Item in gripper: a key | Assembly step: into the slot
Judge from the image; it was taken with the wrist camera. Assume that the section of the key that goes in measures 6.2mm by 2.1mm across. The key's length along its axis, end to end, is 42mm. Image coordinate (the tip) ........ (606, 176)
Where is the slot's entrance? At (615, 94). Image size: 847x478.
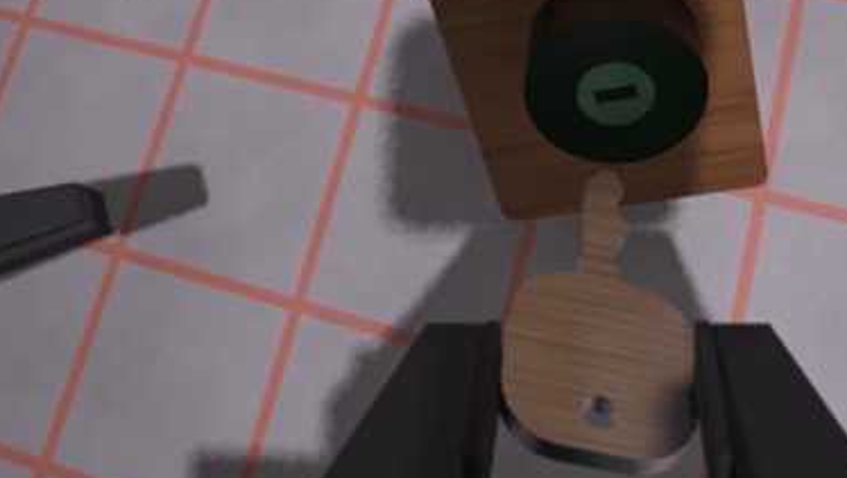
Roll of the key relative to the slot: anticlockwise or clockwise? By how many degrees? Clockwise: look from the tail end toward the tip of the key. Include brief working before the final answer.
Across its tip, its midline runs from (600, 175) to (613, 178)
Matched to the slot, that would run from (600, 177) to (613, 175)
So it's rolled about 25° clockwise
Answer: 25 degrees clockwise

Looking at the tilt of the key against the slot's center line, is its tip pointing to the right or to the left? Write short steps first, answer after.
Tip at (606, 176)
30 mm back along its center line: (598, 359)
If it were straight, that would be at (610, 357)
The difference has a component of 11.6 px to the left
At about 8.62 px/mm, that's 11.6 / 8.62 = 1.3 mm
Its tail end leans asin(1.3 / 30) = 2° that way, so its tip points to the right
Answer: right

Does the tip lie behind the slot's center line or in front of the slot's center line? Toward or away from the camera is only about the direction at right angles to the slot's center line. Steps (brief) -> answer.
Tip at (606, 176), slot at (615, 94)
Gap along the axis ≈ 15.3 mm
Pushed straight in, it lands at (605, 108)
Its miss has a component of 14.5 px away from the viewer
Scale that way ≈ 5.03 px/mm
Offset = 14.5 / 5.03 = 2.9 mm
Answer: behind

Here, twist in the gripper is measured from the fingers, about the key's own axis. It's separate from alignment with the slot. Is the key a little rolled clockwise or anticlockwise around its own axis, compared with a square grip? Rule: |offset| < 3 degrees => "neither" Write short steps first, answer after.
Across its tip, its midline runs from (600, 175) to (613, 178)
Square in the fingers, that would run from (600, 176) to (613, 176)
So it's rolled about 14° clockwise
Answer: clockwise

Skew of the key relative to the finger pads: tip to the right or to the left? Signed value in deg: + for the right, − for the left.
3
